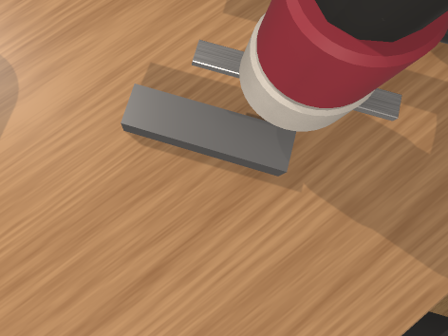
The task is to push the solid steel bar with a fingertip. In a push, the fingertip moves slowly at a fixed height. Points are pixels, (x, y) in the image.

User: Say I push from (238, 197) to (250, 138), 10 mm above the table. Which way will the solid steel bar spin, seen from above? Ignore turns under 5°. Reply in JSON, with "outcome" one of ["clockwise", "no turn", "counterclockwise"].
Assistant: {"outcome": "counterclockwise"}
